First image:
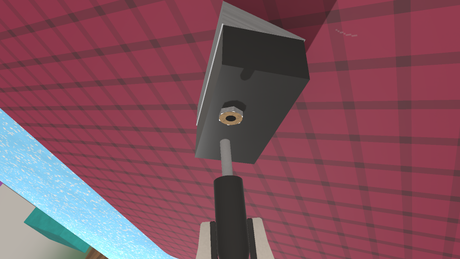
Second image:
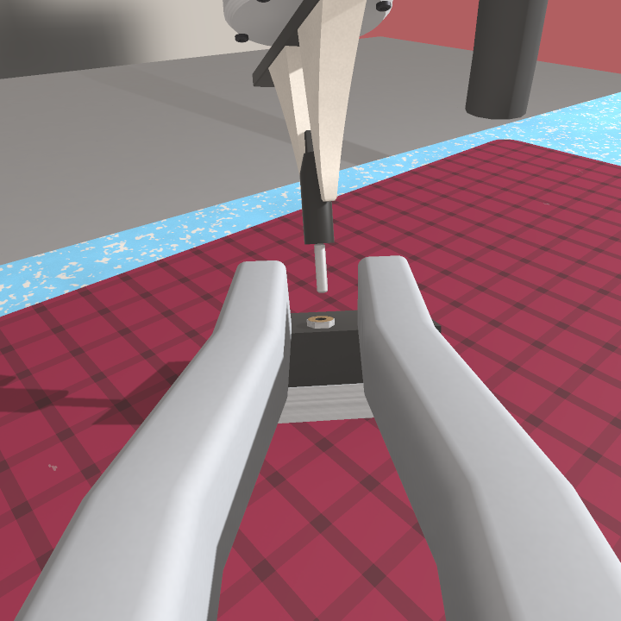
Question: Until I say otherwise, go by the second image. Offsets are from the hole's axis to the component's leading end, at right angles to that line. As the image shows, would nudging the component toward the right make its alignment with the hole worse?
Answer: Yes
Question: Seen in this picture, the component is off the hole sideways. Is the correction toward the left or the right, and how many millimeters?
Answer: Toward the left, 1.0 mm
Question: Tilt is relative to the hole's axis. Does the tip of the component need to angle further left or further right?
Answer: Further left
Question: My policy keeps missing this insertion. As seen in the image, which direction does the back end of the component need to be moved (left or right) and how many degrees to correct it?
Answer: Right, 2 degrees
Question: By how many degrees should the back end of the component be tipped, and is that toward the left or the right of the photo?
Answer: 2°, toward the right.
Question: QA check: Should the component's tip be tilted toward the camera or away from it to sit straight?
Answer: The tip should be tilted 5° away from the camera.
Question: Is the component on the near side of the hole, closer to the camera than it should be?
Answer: Yes
